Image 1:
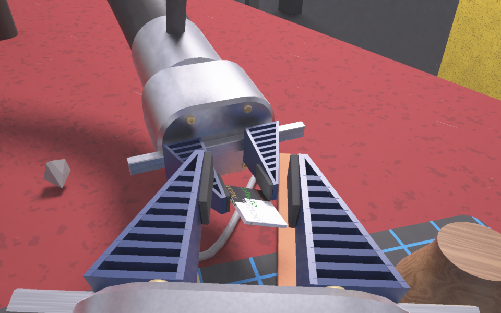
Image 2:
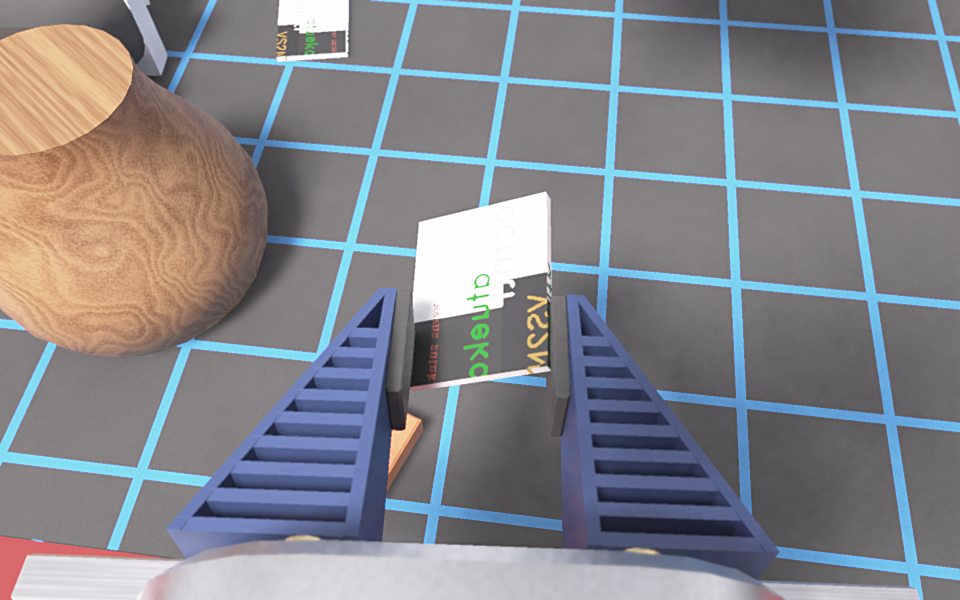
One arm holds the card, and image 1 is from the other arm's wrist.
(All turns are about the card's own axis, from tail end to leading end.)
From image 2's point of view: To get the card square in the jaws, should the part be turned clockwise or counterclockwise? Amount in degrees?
clockwise, 25 degrees
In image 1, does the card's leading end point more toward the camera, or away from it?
toward
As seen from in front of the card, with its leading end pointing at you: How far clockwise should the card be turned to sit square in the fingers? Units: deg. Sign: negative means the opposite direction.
-25
